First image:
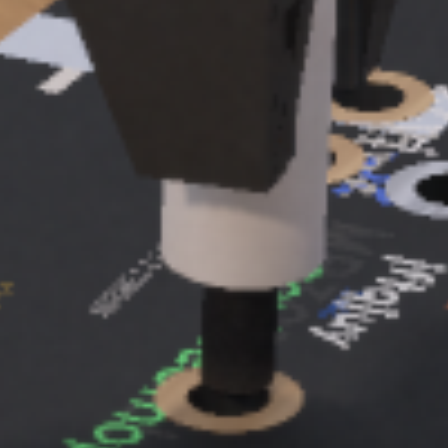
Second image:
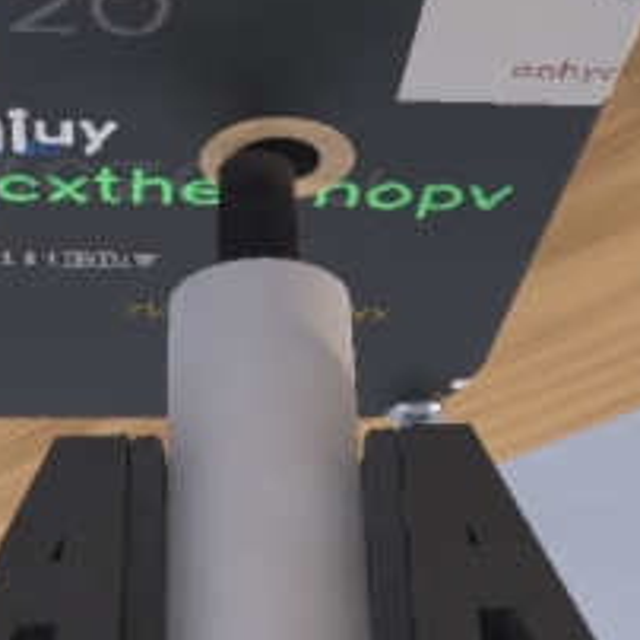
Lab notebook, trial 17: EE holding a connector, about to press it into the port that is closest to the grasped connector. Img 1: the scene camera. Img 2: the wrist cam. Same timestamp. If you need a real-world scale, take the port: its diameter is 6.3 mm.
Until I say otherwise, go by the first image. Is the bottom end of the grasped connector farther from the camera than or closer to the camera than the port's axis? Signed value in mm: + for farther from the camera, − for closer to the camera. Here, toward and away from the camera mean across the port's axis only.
1.5
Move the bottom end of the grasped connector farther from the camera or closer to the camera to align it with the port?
closer
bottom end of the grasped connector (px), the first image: [236, 386]
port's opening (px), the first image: [229, 397]
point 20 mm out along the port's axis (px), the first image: [230, 149]
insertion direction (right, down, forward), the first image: [-0.02, 0.90, 0.44]
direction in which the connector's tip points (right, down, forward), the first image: [-0.05, 0.89, 0.45]
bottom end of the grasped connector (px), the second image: [255, 162]
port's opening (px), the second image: [277, 159]
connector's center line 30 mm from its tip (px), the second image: [267, 600]
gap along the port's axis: 0.2 mm
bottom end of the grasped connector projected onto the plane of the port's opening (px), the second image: [255, 160]
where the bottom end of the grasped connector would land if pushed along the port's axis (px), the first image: [236, 388]
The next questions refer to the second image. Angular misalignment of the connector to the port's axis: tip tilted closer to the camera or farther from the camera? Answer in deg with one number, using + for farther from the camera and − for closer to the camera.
2
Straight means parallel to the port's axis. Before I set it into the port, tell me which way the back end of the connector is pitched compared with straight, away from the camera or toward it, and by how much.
Toward the camera by 2°
